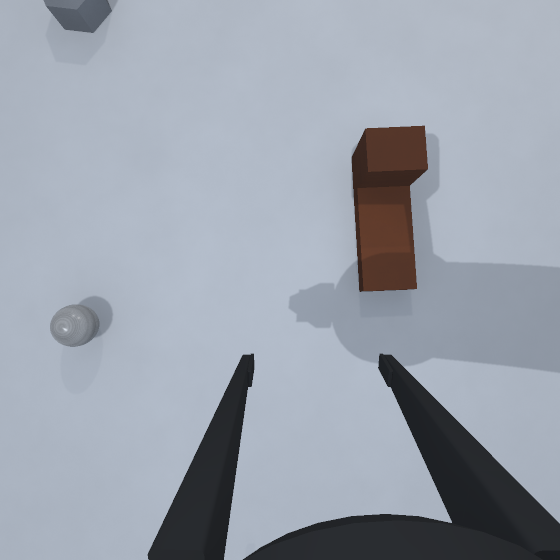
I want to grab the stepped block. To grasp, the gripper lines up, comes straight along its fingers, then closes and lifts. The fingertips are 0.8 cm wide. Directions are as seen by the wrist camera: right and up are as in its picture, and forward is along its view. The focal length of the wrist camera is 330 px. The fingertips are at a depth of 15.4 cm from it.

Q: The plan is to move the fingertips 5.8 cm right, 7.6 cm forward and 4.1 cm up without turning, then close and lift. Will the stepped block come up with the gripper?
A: Yes.
